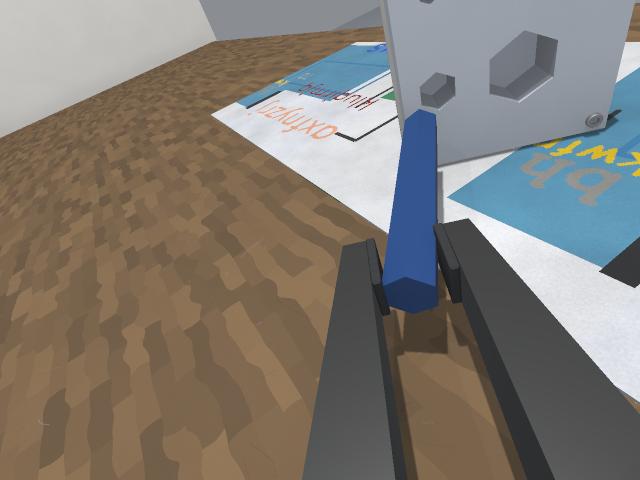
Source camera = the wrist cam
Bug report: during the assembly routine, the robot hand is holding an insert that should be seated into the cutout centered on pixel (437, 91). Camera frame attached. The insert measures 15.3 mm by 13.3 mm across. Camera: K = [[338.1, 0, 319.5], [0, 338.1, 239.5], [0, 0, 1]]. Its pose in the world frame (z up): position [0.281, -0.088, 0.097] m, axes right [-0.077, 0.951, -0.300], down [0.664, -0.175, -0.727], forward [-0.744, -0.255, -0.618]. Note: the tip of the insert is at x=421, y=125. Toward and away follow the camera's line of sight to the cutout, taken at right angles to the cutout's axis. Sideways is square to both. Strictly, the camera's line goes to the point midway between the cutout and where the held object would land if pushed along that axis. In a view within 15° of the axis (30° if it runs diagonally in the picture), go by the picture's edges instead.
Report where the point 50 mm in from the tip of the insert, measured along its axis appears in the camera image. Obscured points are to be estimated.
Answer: x=416, y=188
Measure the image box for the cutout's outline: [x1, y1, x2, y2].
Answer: [419, 72, 455, 109]
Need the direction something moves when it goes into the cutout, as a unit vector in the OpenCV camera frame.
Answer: [0.08, -0.66, 0.74]
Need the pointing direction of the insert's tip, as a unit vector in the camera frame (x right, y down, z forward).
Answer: [0.24, -0.68, 0.69]
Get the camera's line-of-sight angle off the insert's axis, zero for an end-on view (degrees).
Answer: 25°
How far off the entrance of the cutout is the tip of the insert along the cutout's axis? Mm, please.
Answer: 3.6 mm
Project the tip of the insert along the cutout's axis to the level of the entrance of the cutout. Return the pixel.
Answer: x=419, y=121
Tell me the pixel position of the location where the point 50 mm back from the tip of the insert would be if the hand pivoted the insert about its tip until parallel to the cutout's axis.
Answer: x=442, y=185
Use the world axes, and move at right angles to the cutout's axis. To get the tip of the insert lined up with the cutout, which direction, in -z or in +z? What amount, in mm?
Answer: +z, 11.4 mm
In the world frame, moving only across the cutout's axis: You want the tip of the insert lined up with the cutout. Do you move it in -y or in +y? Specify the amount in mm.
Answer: +y, 8.9 mm
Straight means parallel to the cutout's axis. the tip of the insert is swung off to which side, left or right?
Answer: right
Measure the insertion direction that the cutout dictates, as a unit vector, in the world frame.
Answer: [-1.00, 0.00, 0.00]
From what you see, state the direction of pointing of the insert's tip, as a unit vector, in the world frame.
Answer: [-0.99, 0.17, 0.00]
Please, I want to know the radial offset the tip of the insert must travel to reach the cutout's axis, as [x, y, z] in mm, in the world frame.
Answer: [0.0, 8.9, 11.4]
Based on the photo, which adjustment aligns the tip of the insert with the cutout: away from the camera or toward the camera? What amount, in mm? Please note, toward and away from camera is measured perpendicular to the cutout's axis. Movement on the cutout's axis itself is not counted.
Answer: toward, 8.6 mm
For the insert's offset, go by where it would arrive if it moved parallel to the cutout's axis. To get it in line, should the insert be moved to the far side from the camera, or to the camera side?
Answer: To the camera side, 8.6 mm.
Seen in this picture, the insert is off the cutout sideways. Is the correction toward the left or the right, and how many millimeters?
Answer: Toward the right, 11.6 mm
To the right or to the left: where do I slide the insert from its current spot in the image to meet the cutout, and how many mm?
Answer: To the right, 11.6 mm
